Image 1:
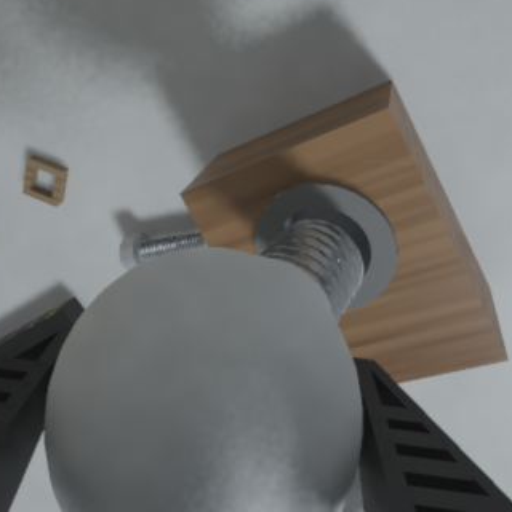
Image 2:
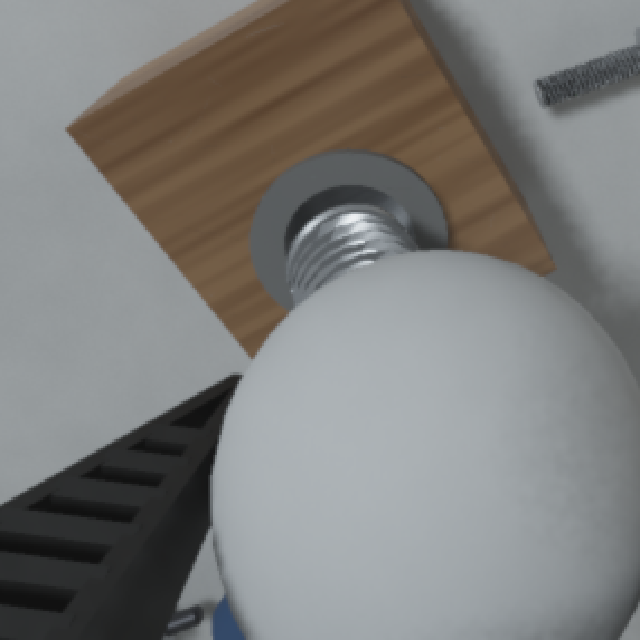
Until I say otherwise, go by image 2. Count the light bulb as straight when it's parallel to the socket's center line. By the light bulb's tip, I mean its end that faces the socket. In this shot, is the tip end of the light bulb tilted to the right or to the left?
It's tilted to the left.
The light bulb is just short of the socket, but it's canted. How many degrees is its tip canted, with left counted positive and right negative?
+13°
